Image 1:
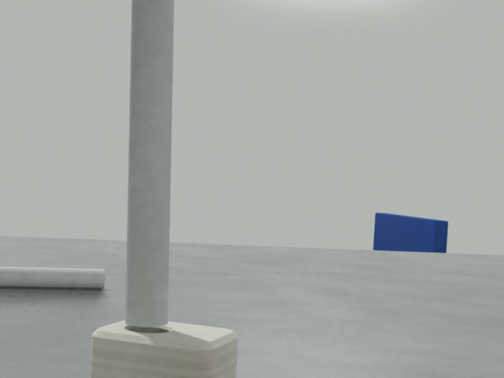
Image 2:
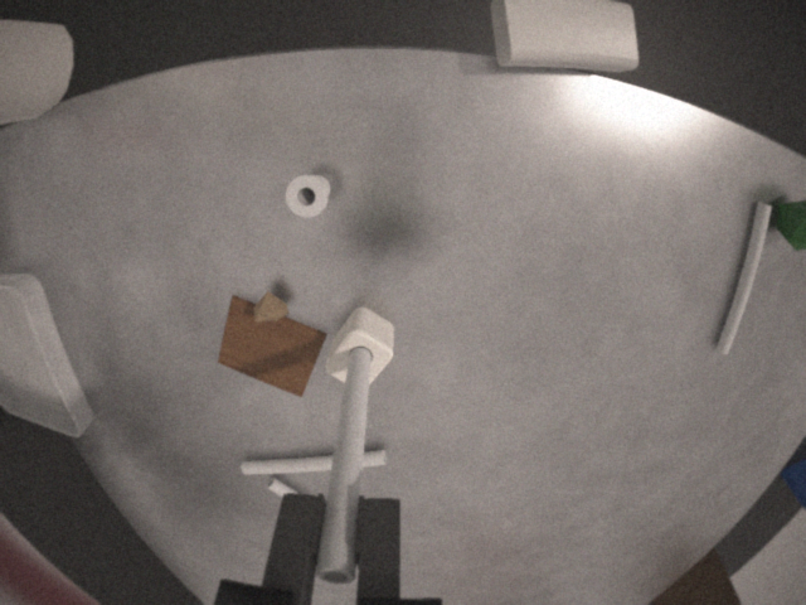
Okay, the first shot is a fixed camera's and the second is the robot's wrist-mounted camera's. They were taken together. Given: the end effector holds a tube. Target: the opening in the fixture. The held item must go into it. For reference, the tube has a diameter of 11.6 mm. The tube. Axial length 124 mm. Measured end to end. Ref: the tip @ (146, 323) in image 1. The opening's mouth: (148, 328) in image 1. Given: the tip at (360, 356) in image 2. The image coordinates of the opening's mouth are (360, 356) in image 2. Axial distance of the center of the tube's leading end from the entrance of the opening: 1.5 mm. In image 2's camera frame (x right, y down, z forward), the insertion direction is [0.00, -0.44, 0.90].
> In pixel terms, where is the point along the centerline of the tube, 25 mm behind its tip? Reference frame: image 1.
(148, 231)

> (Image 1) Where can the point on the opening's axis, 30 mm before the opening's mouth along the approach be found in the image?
(155, 219)

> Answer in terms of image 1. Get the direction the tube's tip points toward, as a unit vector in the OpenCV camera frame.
[-0.02, 1.00, 0.00]

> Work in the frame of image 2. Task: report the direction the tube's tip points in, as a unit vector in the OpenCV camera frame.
[-0.03, -0.41, 0.91]

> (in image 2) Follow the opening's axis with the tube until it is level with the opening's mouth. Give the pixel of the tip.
(360, 355)

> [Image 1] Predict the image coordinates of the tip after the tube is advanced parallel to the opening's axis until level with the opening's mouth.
(146, 328)

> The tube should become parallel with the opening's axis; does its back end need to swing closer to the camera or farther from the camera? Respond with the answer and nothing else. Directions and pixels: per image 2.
Farther

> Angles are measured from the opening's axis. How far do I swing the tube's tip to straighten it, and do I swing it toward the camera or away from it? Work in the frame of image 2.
2°, toward the camera

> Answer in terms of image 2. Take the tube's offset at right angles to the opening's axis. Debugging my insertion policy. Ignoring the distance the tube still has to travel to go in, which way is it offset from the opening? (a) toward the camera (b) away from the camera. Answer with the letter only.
a

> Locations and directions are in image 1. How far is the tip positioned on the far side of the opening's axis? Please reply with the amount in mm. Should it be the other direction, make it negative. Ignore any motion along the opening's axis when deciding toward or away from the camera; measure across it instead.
-0.2
